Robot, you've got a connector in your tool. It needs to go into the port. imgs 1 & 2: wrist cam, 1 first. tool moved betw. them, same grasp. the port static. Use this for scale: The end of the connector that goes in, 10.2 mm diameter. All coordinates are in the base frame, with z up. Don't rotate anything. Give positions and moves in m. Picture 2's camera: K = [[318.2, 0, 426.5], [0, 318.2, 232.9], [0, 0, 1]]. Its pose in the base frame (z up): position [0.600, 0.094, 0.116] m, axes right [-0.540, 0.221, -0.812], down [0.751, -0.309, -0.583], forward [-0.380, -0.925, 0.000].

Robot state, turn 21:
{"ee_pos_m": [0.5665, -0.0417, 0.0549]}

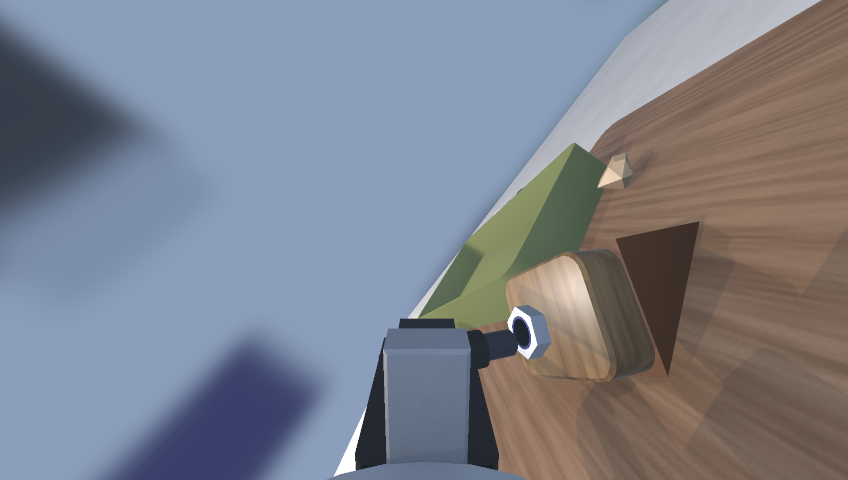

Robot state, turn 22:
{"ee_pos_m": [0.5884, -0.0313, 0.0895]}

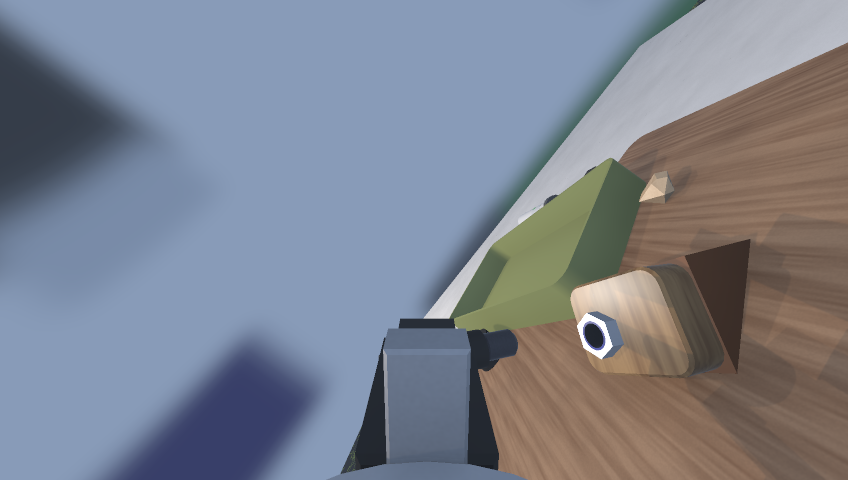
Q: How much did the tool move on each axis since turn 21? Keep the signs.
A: [0.0219, 0.0104, 0.0346]
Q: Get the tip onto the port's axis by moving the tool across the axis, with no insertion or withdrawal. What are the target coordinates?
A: [0.5915, -0.0353, 0.0869]
